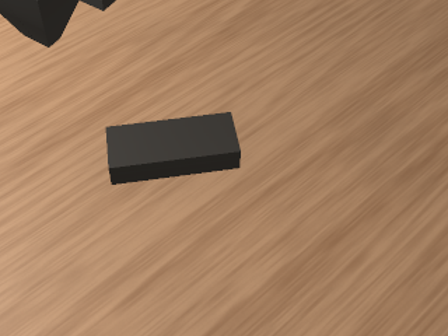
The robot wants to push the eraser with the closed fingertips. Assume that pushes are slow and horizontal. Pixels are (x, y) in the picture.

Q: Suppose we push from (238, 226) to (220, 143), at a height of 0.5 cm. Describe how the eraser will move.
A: It slides, and turns counterclockwise by about 35° (seen from above).

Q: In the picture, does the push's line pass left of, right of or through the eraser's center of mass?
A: Right of it

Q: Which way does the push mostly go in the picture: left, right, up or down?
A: up
